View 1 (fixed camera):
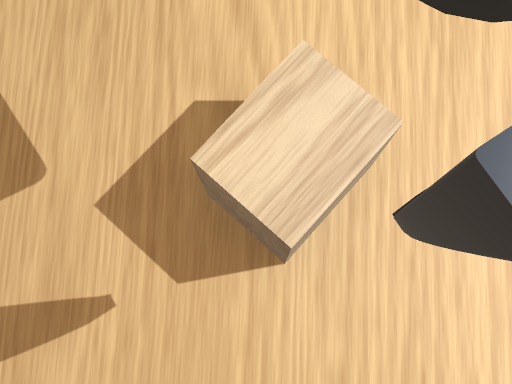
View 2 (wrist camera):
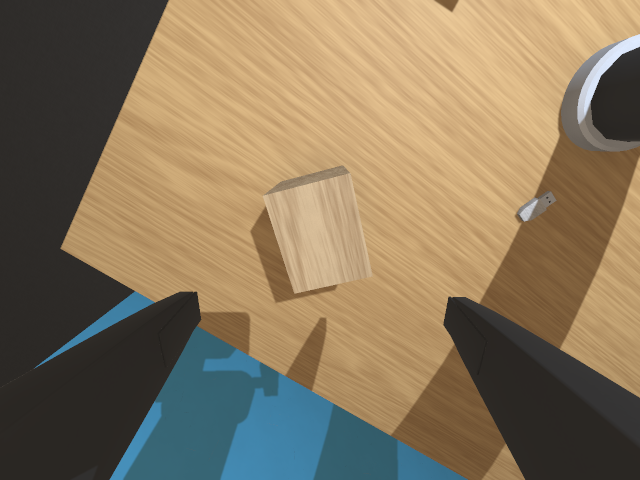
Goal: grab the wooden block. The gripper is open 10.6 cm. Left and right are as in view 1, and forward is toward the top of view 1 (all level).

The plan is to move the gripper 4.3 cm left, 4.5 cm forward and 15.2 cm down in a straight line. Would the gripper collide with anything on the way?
Yes.
